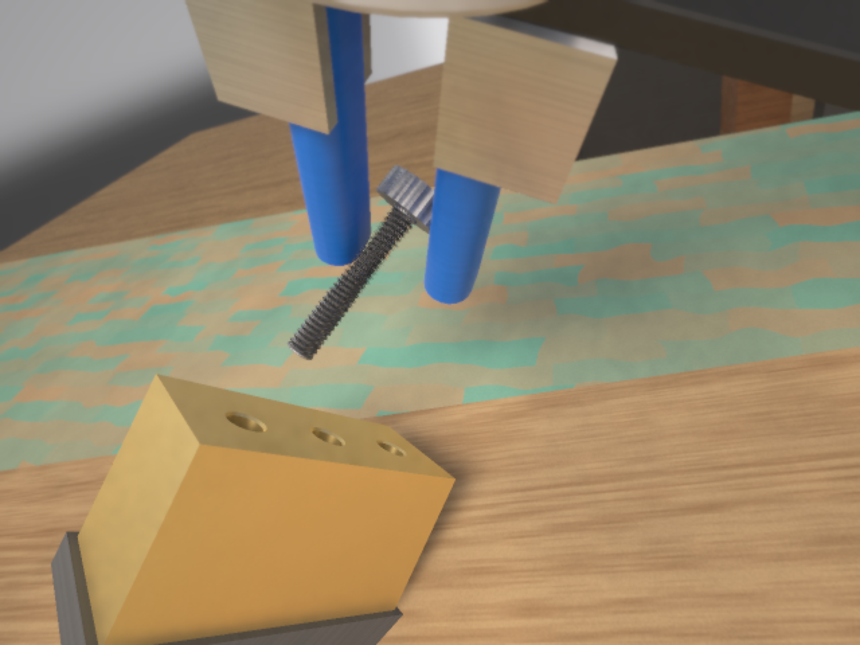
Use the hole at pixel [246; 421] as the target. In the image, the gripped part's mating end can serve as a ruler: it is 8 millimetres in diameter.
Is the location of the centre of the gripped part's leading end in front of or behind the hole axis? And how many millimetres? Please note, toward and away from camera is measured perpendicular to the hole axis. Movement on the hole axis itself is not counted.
Behind, 13.3 mm
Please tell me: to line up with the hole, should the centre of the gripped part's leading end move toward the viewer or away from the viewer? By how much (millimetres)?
Toward, 13.3 mm
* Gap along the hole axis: 17.5 mm
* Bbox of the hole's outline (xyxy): [227, 412, 264, 430]
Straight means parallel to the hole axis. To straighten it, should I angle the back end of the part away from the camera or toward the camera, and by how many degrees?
Away from the camera, 4.9 degrees
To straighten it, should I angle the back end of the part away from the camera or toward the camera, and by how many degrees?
Away from the camera, 4.9 degrees
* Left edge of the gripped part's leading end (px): (286, 343)
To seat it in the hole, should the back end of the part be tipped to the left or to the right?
left
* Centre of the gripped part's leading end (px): (299, 351)
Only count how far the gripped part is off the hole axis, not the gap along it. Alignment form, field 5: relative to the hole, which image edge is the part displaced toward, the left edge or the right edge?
Right edge
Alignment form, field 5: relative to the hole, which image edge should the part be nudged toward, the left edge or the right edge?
Left edge
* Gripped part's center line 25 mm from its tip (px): (357, 276)
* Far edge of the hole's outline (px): (249, 416)
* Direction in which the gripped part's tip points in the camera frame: [-0.61, 0.79, 0.02]
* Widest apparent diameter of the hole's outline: 39 px
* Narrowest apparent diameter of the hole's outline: 12 px
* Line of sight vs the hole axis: 71.7 degrees
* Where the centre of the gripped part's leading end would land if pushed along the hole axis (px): (270, 412)
